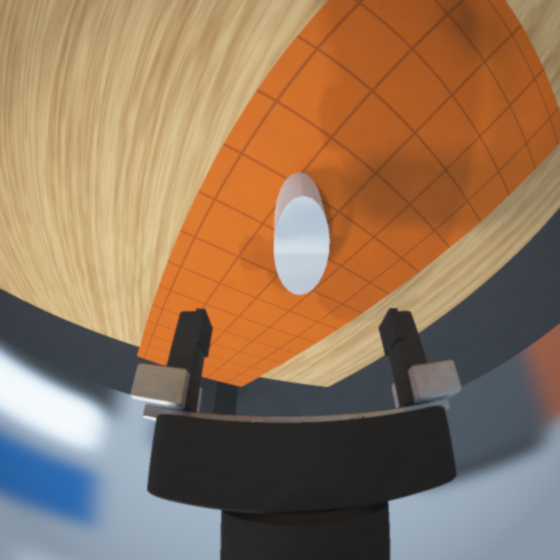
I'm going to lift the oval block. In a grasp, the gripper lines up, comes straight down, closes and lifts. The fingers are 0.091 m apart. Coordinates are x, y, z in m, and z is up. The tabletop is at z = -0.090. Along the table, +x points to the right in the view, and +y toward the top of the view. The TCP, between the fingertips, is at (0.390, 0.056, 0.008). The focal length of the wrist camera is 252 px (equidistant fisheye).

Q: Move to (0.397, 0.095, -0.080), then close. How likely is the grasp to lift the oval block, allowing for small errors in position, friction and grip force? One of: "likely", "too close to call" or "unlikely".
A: too close to call
